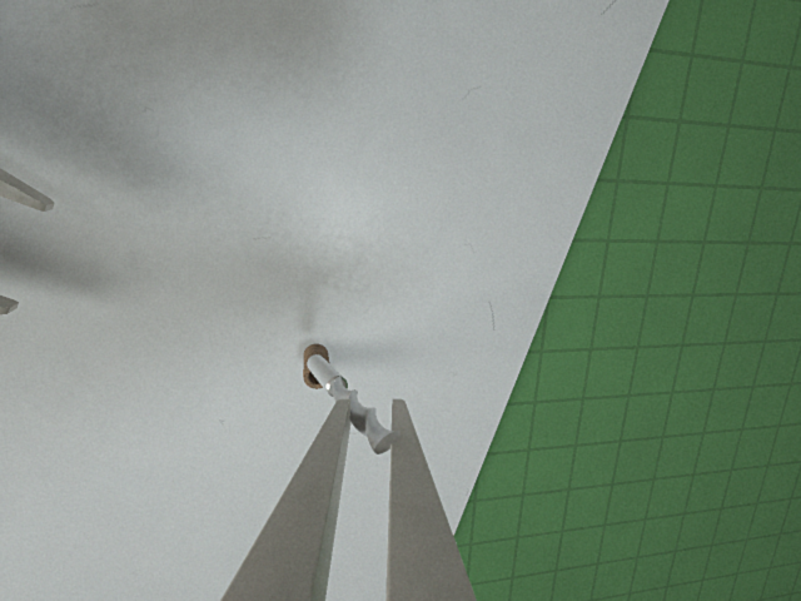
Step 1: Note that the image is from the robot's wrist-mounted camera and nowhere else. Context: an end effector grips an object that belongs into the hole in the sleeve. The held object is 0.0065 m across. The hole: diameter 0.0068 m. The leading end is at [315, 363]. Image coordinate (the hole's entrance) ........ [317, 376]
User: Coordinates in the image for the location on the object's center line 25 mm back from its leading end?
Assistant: [329, 378]
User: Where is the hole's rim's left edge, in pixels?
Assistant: [308, 377]
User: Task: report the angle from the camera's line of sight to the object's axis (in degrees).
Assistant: 15°
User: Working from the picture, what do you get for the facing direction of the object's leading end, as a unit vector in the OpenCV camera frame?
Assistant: [-0.36, -0.05, 0.93]
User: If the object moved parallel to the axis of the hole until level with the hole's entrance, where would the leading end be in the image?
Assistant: [315, 354]
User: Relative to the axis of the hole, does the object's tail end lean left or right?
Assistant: Right
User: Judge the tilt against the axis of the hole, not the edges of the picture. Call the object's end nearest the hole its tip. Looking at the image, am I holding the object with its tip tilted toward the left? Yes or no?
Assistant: Yes
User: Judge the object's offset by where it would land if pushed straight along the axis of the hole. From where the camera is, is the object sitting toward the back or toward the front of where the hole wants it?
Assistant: front
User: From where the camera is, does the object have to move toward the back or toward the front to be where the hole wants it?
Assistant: back
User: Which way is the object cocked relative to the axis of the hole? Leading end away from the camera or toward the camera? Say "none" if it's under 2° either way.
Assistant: Away
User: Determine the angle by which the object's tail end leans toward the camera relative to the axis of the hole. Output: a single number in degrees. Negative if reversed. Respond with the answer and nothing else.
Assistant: 11
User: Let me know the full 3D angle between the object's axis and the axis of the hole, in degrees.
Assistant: 14°
